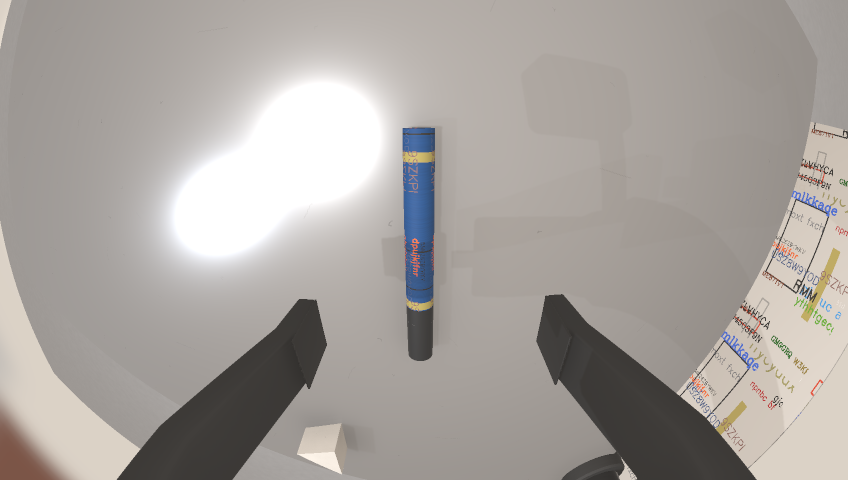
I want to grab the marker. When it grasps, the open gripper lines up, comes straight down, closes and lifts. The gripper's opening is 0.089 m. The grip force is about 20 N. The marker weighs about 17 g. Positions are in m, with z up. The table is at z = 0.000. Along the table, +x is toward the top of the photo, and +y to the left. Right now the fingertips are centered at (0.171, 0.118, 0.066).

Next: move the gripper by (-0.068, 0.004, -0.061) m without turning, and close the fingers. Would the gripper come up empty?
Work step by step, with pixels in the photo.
Open fingertips: (358, 348) and (488, 346)
Their height above the table: 0.005 m
Way in: clear.
The fingers overlap it by 0.012 m from their tips.
Width at the pads: 0.015 m
Once gripped, the pads press on it head-on.
Weight: about 17 g
Center of mass: (419, 258), 0.065 m horizontally from the middle of where it's gripped
The pads can hold that.
Answer: No

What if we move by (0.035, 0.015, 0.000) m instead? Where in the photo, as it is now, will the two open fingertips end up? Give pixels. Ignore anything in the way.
(271, 242) and (516, 237)

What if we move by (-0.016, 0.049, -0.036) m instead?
(264, 301) and (420, 305)

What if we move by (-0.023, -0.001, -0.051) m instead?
(354, 303) and (507, 300)

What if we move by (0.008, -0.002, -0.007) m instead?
(328, 298) and (543, 294)

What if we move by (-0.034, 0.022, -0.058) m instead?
(324, 310) and (467, 310)
